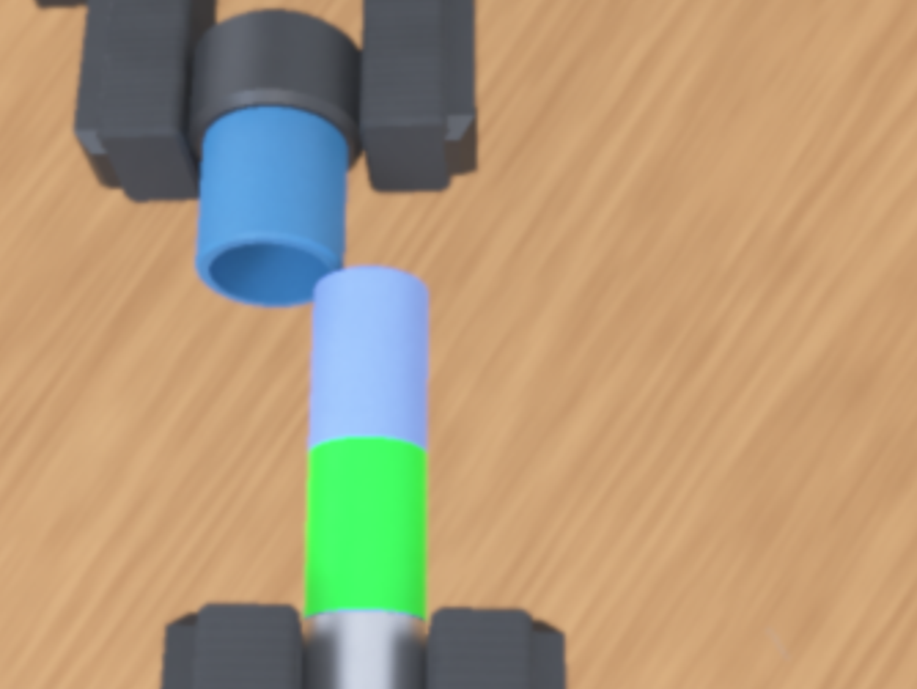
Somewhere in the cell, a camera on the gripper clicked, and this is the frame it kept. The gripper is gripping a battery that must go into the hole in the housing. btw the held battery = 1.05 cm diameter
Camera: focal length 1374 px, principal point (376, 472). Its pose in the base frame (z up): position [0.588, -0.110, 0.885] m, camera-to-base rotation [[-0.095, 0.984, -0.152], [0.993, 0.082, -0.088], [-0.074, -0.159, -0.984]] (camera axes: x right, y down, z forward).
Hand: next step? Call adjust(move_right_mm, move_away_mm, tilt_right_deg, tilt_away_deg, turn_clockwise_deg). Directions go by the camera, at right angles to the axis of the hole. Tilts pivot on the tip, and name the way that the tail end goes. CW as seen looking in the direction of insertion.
adjust(-9.4, 0.0, 0, -3, 0)
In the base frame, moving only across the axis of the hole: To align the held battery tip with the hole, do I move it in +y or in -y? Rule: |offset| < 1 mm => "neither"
-y
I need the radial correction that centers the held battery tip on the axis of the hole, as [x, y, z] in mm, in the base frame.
[0.6, -9.3, 1.2]
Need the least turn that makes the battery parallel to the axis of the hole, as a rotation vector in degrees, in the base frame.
[0, -3, 0]
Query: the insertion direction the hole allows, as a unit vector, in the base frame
[-0.97, -0.09, -0.21]
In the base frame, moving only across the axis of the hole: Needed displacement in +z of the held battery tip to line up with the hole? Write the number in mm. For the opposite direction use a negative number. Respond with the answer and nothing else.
+1
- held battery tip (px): (371, 289)
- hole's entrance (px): (269, 274)
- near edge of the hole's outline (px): (268, 243)
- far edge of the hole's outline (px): (270, 303)
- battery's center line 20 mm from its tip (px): (367, 496)
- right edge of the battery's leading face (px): (425, 291)
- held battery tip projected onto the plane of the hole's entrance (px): (371, 278)
